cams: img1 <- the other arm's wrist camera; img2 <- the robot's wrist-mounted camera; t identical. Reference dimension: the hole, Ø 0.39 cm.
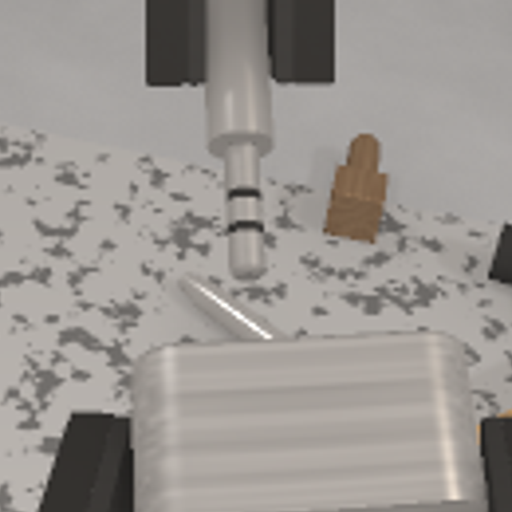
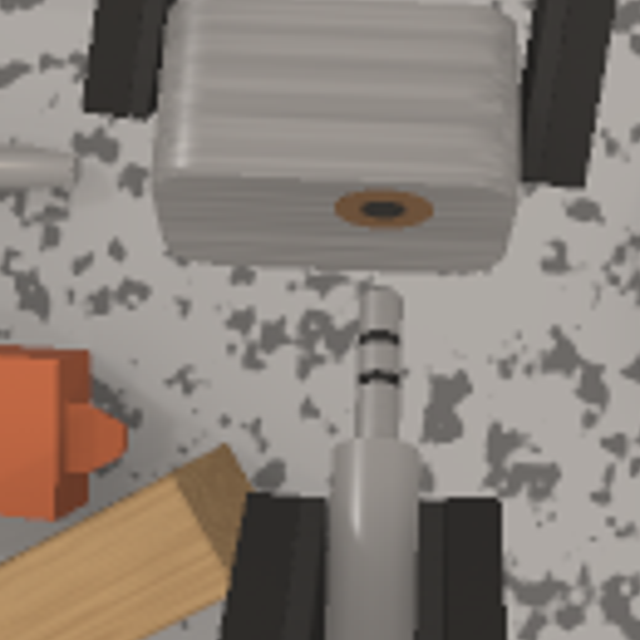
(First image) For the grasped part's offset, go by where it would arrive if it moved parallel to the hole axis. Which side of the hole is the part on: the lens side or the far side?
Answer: the lens side
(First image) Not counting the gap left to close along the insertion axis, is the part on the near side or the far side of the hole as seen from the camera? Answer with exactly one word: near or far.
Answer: near
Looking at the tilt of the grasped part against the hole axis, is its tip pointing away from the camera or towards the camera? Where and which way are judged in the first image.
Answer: away
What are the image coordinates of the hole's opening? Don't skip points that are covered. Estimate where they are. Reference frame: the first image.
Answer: (253, 366)
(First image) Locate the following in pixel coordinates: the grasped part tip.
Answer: (248, 277)
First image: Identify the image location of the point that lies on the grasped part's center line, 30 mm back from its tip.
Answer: (234, 12)
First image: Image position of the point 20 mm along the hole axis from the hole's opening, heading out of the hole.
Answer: (241, 187)
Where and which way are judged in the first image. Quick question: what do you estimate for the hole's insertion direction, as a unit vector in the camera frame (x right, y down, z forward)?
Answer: [0.10, 0.79, -0.60]
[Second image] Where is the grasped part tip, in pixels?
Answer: (381, 293)
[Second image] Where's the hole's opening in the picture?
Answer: (383, 209)
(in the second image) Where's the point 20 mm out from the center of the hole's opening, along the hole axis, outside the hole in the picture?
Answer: (376, 439)
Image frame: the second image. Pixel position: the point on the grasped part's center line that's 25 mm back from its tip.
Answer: (372, 588)
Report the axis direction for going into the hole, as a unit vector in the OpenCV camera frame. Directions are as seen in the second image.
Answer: [0.03, -0.88, 0.48]
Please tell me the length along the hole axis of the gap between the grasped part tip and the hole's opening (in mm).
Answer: 8 mm
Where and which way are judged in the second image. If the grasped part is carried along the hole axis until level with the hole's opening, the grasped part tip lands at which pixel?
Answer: (384, 198)
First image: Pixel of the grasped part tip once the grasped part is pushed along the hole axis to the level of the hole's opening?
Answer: (253, 356)
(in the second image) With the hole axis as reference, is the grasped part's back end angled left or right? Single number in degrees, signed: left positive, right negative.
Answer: 0
